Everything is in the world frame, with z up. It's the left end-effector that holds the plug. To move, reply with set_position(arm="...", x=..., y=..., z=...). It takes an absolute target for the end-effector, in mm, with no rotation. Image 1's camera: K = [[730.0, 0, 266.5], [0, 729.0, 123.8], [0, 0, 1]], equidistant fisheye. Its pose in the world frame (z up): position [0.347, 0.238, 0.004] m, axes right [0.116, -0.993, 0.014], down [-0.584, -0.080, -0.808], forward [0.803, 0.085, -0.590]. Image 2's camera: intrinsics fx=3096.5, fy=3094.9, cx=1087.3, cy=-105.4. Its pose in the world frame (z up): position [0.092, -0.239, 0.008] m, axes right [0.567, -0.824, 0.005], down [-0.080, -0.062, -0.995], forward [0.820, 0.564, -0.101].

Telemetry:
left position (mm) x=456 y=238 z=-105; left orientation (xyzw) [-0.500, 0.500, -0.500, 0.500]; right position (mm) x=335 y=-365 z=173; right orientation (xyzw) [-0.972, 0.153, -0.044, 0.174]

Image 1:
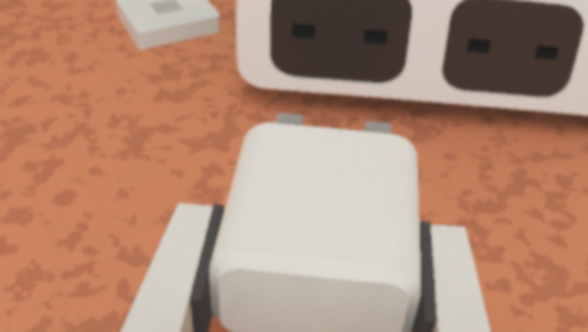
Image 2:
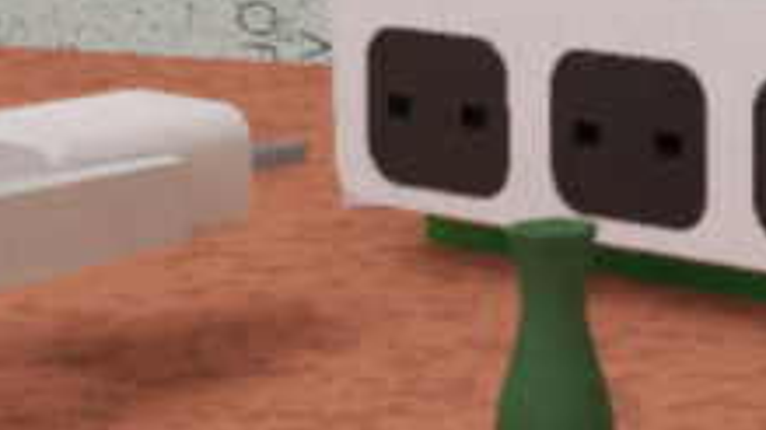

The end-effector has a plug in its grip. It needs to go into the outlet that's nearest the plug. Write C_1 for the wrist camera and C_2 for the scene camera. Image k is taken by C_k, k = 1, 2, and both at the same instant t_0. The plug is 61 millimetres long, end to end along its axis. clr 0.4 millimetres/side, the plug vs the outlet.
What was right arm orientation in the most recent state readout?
[-0.972, 0.153, -0.044, 0.174]
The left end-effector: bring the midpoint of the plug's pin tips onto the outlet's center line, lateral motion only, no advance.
set_position(arm="left", x=456, y=238, z=-105)
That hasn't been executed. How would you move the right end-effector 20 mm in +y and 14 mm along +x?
set_position(arm="right", x=349, y=-345, z=173)
